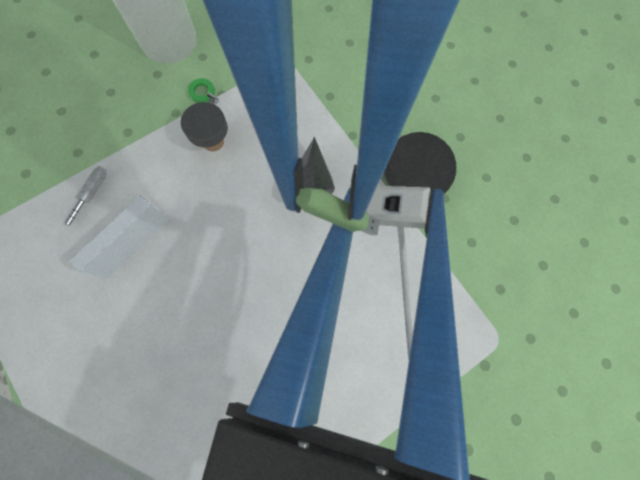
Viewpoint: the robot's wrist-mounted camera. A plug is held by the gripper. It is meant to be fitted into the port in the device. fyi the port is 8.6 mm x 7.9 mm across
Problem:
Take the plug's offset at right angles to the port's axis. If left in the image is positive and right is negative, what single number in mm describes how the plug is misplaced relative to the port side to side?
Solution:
+9.9 mm
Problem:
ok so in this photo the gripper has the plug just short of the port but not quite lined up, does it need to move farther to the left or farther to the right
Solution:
farther to the right
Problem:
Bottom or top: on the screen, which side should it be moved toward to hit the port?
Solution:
top
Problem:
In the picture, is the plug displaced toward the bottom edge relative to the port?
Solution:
Yes
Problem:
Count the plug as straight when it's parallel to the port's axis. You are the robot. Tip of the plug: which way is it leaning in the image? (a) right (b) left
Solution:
a
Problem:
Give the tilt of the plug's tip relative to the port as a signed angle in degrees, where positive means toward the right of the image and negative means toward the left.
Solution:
+21.5°
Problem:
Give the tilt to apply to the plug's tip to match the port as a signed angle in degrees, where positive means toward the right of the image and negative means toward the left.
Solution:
-21.5°
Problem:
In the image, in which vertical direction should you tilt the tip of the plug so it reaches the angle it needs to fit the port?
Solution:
Up
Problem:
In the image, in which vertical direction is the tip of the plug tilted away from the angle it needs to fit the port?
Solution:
Down
